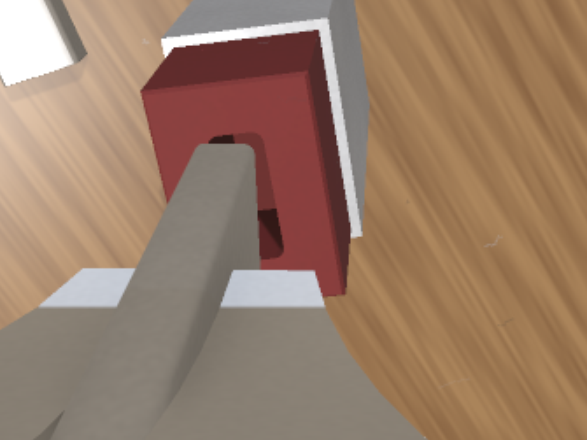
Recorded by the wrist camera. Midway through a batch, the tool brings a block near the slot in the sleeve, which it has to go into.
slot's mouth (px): [246, 198]
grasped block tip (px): [228, 216]
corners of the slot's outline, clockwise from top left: [205, 137], [261, 130], [285, 257], [232, 262]
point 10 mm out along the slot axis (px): [231, 245]
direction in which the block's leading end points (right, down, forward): [0.03, -0.34, 0.94]
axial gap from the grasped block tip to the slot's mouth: 13.9 mm
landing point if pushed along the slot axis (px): [250, 154]
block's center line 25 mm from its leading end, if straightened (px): [165, 396]
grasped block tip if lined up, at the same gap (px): [224, 266]
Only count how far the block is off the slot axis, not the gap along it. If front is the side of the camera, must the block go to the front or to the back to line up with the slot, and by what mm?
To the back, 5.5 mm.
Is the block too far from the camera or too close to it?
Too close to the camera, by 5.5 mm.
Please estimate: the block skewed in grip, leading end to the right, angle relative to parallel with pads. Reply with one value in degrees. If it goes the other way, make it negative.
0
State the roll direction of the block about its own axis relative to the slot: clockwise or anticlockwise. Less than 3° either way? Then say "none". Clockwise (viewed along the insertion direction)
clockwise
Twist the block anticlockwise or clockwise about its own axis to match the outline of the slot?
anticlockwise
